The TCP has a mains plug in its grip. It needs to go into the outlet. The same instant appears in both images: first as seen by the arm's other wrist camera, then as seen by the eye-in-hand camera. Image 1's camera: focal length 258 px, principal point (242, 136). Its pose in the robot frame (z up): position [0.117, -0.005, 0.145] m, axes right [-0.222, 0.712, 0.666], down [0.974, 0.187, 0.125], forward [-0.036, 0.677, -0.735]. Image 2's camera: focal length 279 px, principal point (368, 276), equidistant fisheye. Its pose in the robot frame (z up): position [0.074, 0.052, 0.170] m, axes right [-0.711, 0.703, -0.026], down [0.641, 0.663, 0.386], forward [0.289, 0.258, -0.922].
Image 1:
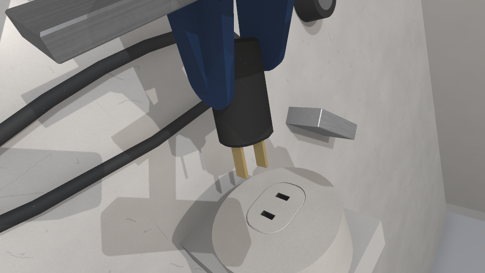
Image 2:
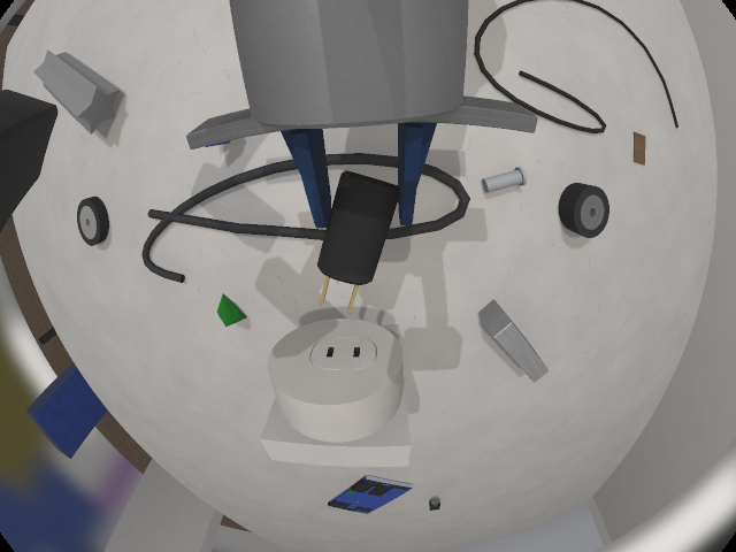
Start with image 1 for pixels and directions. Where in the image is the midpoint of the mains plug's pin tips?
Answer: (253, 171)

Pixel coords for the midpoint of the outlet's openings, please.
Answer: (275, 205)

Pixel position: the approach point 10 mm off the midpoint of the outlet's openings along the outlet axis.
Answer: (268, 191)

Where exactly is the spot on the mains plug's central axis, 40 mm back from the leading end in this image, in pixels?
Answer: (236, 84)

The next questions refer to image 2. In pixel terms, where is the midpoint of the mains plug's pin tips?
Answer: (335, 306)

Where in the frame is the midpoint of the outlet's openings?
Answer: (343, 352)

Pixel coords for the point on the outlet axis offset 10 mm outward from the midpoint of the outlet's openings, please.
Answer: (341, 335)

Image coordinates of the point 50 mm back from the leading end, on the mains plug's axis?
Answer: (367, 194)

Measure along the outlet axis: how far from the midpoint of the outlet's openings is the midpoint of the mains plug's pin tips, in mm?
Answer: 24 mm

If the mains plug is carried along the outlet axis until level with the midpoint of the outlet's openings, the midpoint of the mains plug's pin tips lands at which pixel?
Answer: (340, 349)

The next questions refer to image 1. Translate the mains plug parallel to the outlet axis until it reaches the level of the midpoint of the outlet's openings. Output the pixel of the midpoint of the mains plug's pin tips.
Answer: (270, 206)

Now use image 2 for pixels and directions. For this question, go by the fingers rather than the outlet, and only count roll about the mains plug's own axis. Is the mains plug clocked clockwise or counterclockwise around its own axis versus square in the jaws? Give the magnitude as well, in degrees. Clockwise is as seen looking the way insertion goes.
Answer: Counterclockwise, 0.4 deg

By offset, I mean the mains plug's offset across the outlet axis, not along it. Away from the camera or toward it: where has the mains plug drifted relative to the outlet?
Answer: Away from it

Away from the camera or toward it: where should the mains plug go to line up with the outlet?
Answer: Toward it

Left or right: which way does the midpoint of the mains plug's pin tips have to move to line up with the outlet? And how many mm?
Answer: Right, 1 mm

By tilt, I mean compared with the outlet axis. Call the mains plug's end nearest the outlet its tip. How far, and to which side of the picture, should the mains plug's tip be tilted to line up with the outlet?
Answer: 18.8° to the right

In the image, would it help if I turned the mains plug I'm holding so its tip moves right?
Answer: Yes

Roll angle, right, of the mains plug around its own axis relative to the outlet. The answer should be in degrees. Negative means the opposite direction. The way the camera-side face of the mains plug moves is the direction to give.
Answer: 0.0

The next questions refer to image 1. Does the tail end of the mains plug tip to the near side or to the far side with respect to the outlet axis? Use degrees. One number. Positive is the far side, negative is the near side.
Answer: 12.5

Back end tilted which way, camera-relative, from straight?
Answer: Away from the camera.

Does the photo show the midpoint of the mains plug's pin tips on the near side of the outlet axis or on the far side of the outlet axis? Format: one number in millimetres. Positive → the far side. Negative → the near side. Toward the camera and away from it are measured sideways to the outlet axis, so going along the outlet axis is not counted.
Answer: 1

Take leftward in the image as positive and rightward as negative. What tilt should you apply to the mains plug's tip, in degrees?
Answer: -14.2°
